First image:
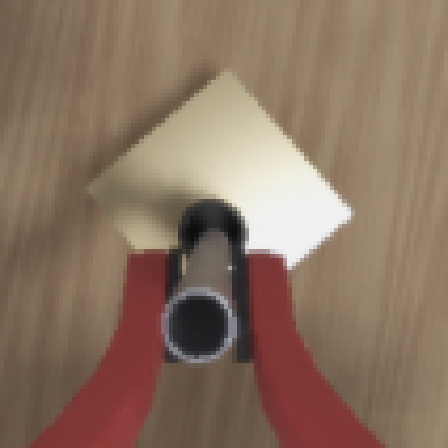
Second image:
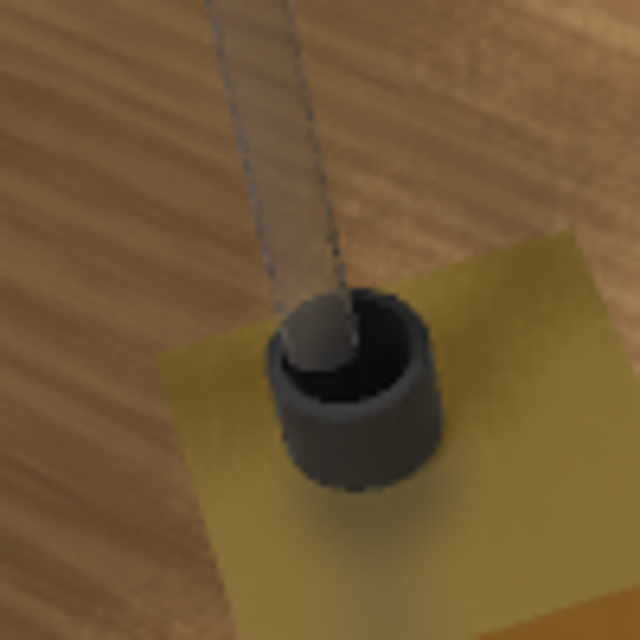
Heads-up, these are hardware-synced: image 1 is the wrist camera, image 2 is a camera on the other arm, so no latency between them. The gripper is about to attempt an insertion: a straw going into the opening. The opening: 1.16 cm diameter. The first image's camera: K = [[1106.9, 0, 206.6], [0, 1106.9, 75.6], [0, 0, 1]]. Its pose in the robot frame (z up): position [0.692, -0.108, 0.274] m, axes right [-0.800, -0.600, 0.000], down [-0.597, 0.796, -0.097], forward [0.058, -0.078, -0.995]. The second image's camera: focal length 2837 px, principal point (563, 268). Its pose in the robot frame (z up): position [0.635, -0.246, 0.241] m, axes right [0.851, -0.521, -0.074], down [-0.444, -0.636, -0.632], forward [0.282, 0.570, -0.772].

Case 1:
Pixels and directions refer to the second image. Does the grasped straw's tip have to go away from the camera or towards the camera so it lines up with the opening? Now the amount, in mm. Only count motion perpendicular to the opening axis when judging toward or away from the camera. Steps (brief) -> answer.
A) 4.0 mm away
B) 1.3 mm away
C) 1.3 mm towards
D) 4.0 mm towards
Tip at (321, 342), opening at (347, 350)
Gap along the axis ≈ 0.2 mm
Pushed straight in, it lands at (321, 344)
Its miss has a component of 11.7 px away from the camera
Scale that way ≈ 9.02 px/mm
Offset = 11.7 / 9.02 = 1.3 mm
So: C
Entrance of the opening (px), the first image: (213, 234)
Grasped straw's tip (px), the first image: (213, 246)
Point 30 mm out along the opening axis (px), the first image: (214, 242)
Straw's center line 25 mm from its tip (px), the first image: (212, 254)
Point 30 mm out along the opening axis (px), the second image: (296, 116)
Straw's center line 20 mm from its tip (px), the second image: (288, 189)
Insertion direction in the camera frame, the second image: [0.07, 0.63, 0.77]
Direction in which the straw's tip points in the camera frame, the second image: [0.07, 0.64, 0.76]
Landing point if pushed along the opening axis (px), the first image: (213, 246)
